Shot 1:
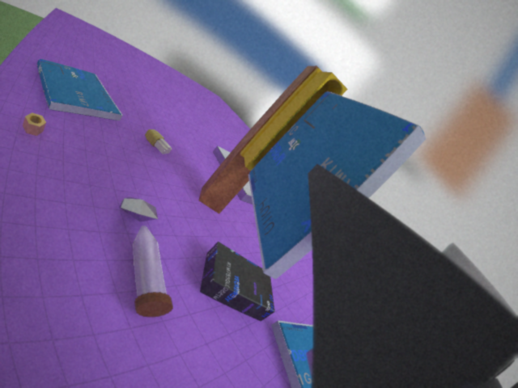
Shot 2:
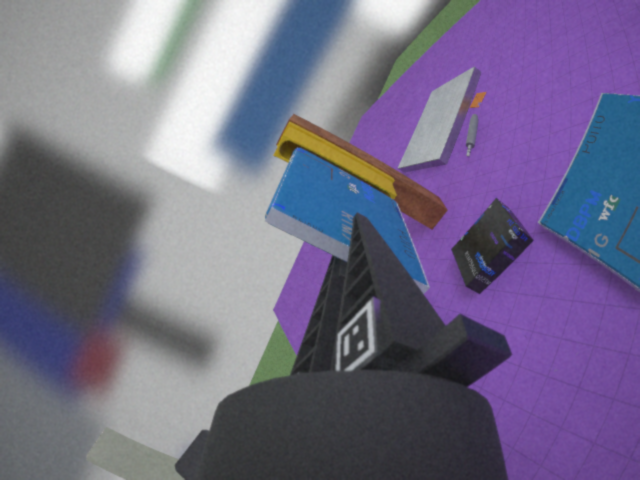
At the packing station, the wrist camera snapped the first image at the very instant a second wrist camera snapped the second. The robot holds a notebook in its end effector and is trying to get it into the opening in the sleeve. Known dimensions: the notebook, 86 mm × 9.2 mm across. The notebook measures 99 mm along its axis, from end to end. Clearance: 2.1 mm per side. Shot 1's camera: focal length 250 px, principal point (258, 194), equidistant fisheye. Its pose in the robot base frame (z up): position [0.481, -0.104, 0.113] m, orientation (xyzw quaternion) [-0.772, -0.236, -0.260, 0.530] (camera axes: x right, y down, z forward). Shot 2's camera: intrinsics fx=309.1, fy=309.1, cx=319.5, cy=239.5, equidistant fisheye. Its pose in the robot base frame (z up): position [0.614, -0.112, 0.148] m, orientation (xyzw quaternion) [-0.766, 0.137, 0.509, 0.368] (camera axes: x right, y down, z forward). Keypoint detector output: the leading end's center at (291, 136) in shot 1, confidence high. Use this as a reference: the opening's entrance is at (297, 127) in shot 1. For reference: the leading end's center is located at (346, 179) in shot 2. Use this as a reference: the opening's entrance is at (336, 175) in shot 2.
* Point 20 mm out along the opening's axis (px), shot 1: (304, 133)
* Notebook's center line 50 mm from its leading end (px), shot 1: (311, 161)
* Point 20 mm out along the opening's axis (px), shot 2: (336, 185)
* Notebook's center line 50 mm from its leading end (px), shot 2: (349, 209)
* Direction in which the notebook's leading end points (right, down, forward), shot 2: [0.04, -0.52, 0.85]
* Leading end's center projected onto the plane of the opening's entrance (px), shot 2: (346, 179)
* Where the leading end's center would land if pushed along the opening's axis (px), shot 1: (290, 135)
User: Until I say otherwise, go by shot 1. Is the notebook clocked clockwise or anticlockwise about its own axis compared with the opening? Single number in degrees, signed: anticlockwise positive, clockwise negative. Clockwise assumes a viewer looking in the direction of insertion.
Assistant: -1
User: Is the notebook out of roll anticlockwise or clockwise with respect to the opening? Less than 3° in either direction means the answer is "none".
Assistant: none
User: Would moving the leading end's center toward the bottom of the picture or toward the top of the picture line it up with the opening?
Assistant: Up
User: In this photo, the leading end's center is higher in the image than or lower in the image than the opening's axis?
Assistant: Lower
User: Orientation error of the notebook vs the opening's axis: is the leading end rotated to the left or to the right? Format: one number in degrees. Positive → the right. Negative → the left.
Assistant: -1
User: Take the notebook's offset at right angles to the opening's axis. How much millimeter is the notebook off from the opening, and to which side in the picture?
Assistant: 4 mm to the left
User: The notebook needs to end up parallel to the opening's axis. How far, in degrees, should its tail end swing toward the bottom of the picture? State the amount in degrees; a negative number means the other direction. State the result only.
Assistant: -1
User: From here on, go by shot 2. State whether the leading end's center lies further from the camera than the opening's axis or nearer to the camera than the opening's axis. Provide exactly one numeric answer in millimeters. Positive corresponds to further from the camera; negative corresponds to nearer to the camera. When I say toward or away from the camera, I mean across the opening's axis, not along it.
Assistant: 3
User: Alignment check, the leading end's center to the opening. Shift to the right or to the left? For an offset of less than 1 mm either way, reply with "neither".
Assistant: Left
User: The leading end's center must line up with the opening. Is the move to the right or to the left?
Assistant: Left
